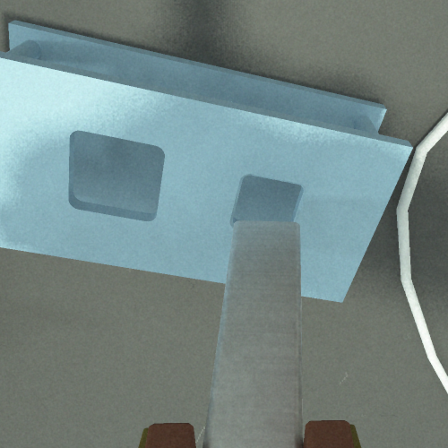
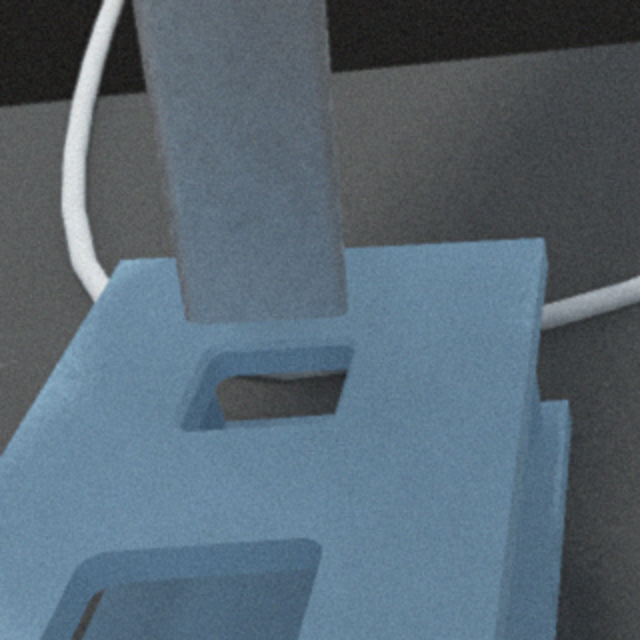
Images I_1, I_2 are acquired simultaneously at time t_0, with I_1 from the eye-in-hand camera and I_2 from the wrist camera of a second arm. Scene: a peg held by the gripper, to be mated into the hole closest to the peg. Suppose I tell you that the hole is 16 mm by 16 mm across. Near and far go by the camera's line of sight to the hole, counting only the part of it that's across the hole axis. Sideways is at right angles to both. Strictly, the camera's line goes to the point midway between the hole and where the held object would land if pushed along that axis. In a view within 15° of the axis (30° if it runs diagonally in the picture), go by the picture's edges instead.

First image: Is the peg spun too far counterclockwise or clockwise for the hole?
Counterclockwise

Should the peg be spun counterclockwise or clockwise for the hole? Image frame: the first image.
Clockwise

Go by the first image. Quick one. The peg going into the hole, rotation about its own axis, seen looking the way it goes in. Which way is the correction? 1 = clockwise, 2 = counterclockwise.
1

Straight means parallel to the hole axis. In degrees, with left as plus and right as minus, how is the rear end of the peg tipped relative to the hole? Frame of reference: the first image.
+5°

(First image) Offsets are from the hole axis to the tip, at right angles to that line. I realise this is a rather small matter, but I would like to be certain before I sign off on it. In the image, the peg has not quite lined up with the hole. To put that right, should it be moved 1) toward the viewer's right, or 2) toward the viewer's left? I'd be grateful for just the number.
1

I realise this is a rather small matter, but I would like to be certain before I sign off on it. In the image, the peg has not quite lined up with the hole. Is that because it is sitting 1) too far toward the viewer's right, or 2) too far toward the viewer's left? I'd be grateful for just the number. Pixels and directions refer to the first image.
2

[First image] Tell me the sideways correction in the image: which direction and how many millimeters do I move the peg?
Right, 0.8 mm

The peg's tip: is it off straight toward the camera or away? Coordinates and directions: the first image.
Toward, by 8°.

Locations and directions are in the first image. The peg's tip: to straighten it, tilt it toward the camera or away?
Away, by 8°.

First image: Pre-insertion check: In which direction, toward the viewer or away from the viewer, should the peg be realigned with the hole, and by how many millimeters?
Toward the viewer, 2.6 mm

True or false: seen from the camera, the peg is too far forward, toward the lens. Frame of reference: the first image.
False
